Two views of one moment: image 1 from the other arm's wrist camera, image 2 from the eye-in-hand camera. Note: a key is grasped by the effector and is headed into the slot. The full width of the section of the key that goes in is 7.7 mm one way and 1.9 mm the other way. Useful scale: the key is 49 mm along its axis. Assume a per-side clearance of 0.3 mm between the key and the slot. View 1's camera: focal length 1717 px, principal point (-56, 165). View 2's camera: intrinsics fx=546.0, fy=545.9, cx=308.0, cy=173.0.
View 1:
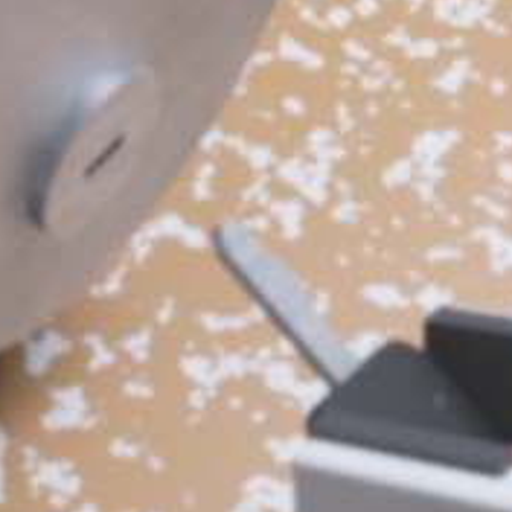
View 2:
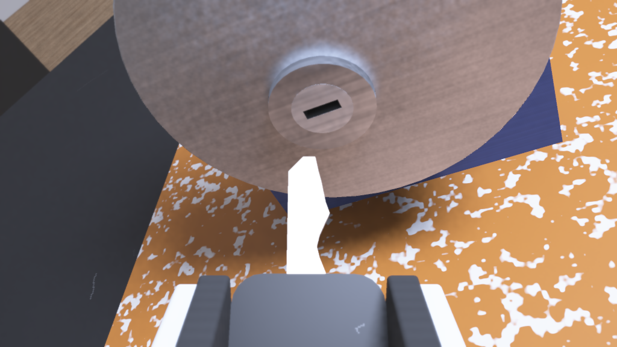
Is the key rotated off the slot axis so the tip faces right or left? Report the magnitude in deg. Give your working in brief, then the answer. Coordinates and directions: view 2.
Tip at (309, 159)
30 mm back along its center line: (308, 317)
If it were straight, that would be at (309, 293)
The difference has a component of 1.8 px left
At about 6.1 px/mm, that's 1.8 / 6.1 = 0.3 mm
Its tail end leans asin(0.3 / 30) = 1° that way, so its tip points right
Answer: right, 1°
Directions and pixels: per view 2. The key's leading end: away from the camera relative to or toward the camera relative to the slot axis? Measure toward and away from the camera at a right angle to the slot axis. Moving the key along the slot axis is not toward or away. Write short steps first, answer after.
View 2: tip at (309, 159), slot at (322, 109)
View 1: tip at (219, 222), slot at (104, 156)
Let g be the gap along the axis, d the offset away from view 2's camera, and s the offset to the right in view 2
s ≈ -2.9 mm
In view 2 it looks 9.5 mm out along the axis: 0.63 g + 0.78 d + 0.01 s = 9.5
In view 1 it looks 15.6 mm out along the axis: 0.94 g + 0.18 d + 0.29 s = 15.6
Solving: g = 17.9 mm, d = -2.3 mm
Answer: toward
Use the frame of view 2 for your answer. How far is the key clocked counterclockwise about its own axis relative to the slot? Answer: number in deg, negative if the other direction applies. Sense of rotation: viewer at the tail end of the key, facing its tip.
-24
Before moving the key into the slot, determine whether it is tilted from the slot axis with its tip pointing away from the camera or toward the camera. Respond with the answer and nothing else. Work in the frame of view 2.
toward
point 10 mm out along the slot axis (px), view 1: (170, 196)
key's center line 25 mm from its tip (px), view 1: (361, 389)
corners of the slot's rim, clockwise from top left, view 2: (302, 111), (337, 99), (341, 107), (307, 119)
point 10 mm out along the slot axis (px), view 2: (323, 140)
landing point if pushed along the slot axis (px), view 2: (309, 101)
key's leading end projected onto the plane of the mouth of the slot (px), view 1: (97, 148)
